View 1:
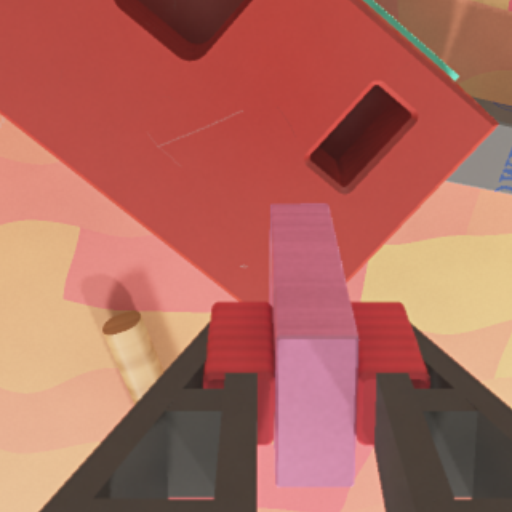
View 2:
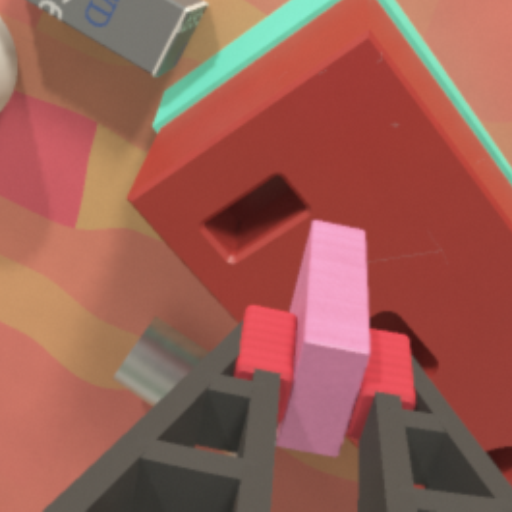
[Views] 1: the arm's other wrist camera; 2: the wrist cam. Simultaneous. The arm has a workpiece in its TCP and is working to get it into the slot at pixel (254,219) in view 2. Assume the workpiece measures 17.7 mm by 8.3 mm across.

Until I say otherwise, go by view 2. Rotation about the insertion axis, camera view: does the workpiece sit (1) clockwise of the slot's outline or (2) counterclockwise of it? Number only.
2
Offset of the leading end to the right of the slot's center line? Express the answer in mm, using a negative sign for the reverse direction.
+13
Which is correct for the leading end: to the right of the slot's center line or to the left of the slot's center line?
right
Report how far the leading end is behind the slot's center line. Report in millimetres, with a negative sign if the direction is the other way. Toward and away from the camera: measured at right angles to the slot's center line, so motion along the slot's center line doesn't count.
-7
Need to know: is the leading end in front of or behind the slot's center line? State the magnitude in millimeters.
in front, 7 mm
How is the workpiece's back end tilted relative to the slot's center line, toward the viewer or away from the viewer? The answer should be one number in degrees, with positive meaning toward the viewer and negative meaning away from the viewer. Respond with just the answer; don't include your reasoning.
+0.8
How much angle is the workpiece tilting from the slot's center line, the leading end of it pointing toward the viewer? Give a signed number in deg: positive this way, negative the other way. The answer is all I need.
-0.8
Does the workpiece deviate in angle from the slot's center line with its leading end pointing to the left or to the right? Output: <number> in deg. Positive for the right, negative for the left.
+0.2
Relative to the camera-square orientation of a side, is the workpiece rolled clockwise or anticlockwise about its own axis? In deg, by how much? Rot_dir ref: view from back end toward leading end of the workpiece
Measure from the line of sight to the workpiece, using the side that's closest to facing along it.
clockwise, 11.0 degrees
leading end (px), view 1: [298, 260]
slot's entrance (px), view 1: [360, 138]
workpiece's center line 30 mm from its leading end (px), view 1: [314, 395]
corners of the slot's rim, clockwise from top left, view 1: [377, 83], [414, 116], [345, 191], [307, 159]
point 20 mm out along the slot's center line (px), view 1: [377, 178]
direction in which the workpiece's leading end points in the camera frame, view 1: [-0.01, -0.21, 0.98]
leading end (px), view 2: [326, 273]
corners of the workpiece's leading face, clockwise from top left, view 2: [312, 218], [366, 230], [339, 324], [288, 314]
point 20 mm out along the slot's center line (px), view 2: [244, 272]
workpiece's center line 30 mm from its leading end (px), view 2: [322, 387]
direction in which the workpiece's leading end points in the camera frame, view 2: [0.00, -0.29, 0.96]
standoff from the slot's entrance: 30 mm
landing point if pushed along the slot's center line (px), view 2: [329, 192]
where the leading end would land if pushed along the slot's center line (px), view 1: [290, 185]
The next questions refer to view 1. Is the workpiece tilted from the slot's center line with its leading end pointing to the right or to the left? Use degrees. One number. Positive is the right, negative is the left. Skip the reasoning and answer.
-0.1
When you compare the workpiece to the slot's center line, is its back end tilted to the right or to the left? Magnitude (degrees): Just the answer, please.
right, 0.1 degrees
